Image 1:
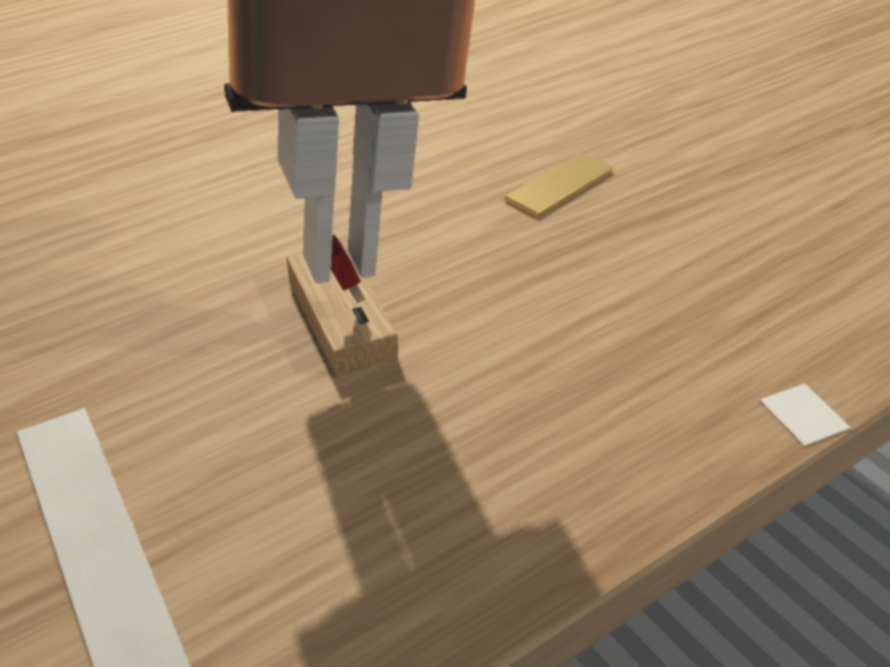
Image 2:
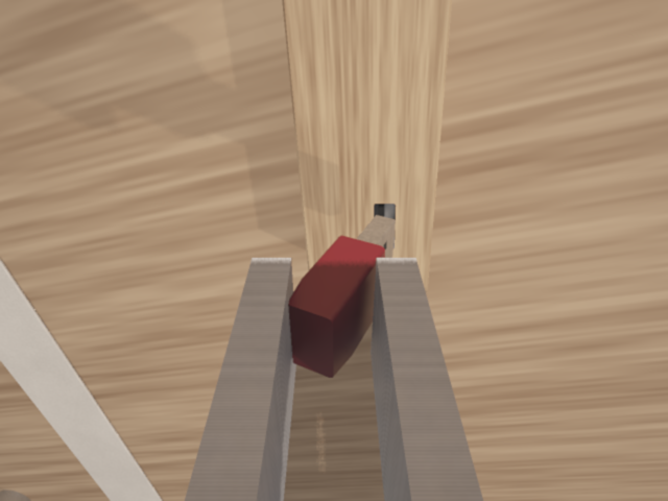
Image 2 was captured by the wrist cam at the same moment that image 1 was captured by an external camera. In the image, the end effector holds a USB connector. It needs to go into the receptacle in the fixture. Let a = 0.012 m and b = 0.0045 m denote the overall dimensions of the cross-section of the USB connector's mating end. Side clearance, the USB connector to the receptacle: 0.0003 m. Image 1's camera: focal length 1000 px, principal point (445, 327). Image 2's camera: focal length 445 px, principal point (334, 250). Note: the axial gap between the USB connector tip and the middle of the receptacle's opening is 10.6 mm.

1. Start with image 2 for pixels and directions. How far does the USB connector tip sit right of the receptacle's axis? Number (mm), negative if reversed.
0

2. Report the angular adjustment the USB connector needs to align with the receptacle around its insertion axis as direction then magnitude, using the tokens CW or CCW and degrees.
CCW 3

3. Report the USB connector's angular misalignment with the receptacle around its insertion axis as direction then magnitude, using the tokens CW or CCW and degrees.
CW 3

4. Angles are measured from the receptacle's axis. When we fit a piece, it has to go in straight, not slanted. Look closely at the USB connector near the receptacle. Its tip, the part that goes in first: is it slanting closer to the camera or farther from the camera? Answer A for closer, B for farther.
A

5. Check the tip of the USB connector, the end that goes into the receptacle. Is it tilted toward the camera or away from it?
Toward the camera

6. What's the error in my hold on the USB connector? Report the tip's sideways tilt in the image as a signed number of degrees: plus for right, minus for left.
20°

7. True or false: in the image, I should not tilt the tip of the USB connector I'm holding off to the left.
False

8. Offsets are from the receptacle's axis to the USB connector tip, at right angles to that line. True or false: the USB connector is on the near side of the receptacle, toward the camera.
True
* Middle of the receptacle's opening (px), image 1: (360, 315)
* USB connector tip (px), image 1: (357, 294)
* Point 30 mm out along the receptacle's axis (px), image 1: (357, 264)
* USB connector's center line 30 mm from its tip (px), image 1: (332, 251)
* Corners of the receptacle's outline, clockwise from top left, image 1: (351, 308), (361, 306), (370, 321), (359, 324)
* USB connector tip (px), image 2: (384, 240)
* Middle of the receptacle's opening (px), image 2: (384, 227)
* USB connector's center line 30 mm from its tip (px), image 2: (317, 332)
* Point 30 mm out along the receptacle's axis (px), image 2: (380, 309)
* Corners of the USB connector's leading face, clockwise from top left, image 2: (375, 214), (396, 219), (392, 265), (373, 260)
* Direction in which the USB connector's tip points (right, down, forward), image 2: [0.45, -0.52, 0.73]
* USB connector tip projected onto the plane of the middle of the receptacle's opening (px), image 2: (385, 216)
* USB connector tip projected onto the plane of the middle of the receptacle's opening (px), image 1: (358, 311)
